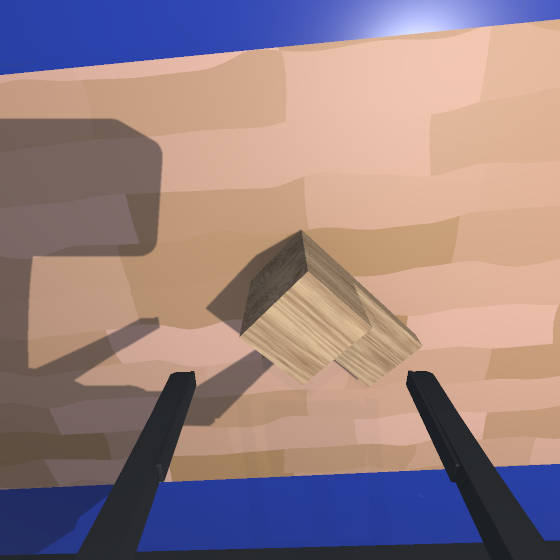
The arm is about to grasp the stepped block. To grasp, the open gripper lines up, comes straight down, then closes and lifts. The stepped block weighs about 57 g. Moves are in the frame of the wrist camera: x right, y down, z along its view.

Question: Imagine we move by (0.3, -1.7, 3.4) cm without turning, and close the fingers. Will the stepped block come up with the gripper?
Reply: Yes

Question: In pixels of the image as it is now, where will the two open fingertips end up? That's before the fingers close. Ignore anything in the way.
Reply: (222, 314) and (385, 313)
